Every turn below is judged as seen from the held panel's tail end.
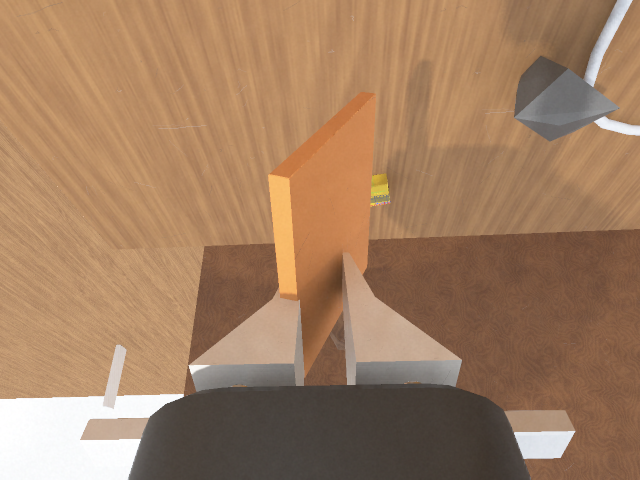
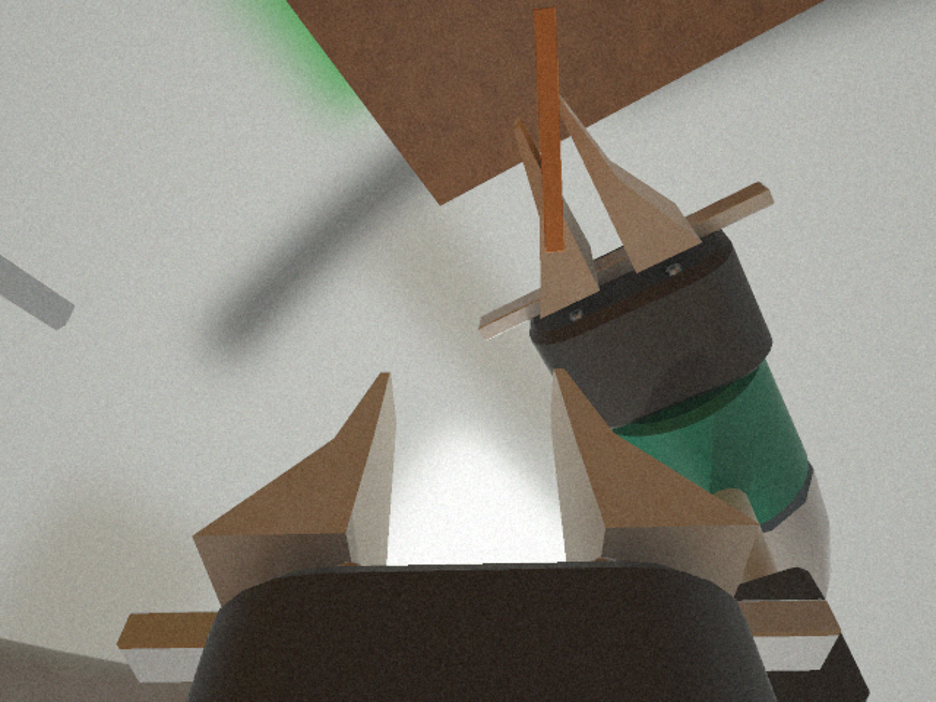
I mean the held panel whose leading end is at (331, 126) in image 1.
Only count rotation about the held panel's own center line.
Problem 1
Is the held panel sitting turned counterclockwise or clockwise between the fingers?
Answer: counterclockwise

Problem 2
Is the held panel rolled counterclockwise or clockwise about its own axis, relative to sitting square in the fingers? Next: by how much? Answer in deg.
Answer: 24 degrees counterclockwise
